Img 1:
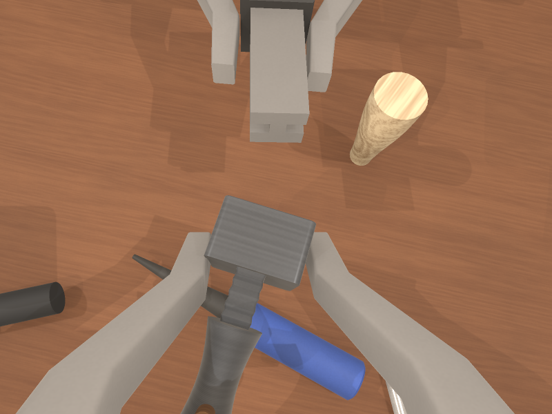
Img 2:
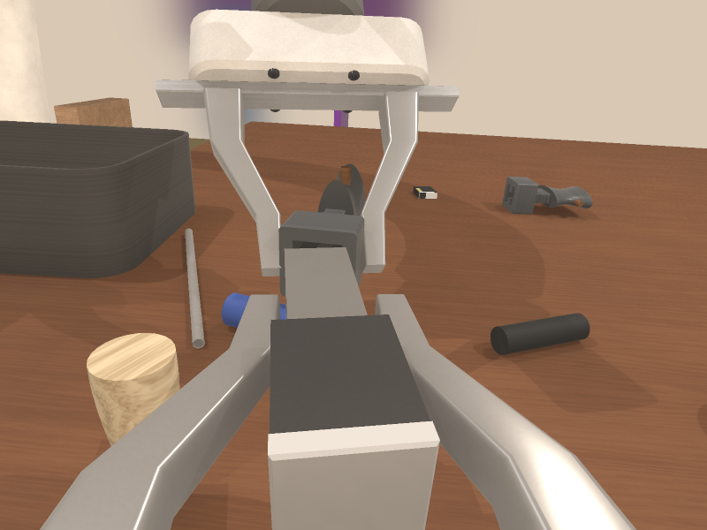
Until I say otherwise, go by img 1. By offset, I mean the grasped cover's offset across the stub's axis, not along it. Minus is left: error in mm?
-3.8 mm
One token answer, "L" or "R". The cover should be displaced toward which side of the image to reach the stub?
R
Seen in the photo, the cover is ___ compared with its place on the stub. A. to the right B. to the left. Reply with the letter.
B
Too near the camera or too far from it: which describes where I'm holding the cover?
Too far from it.
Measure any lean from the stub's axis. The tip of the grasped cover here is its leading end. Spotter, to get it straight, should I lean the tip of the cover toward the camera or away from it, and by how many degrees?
Away from the camera, 2°
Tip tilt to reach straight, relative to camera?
2° away from the camera.
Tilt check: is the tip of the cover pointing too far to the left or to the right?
right
